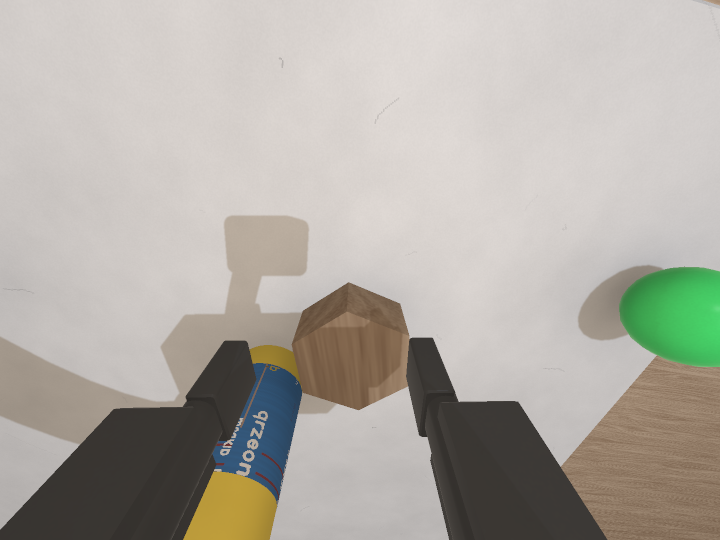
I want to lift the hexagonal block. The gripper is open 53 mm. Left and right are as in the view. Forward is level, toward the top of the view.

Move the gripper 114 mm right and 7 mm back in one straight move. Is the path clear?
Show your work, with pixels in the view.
Path of the gripper's tip: (330, 359) to (648, 371)
Height above the table: 58 mm to 58 mm
Nothing is in the way.
Answer: Yes.

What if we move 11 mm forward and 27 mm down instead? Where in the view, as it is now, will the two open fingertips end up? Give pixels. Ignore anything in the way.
(271, 294) and (398, 292)

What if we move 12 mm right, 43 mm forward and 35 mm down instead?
(295, 212) and (428, 210)

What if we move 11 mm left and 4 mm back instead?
(222, 370) and (374, 367)

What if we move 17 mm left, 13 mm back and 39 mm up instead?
(122, 533) and (357, 527)

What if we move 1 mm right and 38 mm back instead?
(271, 433) and (402, 430)

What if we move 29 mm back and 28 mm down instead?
(284, 364) and (392, 362)
